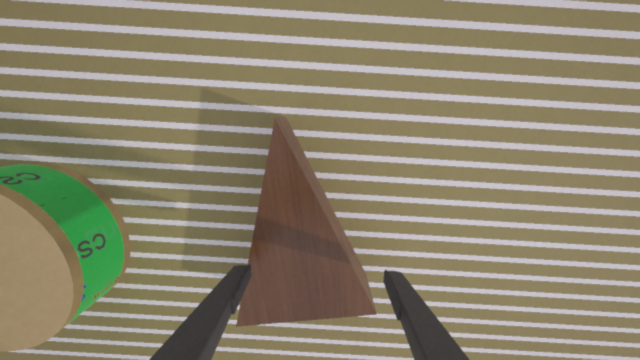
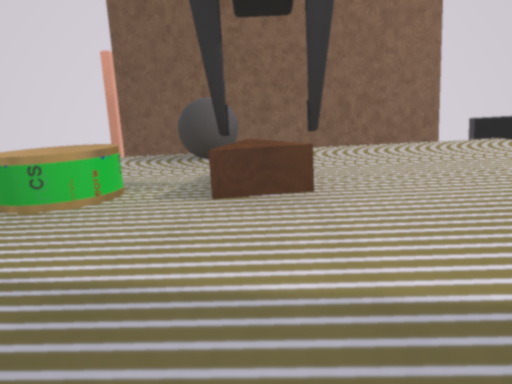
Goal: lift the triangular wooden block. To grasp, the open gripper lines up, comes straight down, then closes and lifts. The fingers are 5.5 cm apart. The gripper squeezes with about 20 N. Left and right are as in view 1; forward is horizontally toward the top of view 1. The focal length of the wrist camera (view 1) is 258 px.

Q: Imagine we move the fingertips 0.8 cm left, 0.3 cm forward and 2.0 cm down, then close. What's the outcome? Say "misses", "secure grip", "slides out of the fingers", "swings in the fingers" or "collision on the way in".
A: secure grip

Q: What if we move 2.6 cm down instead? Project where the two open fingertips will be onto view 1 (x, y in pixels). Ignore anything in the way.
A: (265, 240) and (372, 244)

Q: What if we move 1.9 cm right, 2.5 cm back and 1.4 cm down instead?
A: (300, 297) and (412, 302)
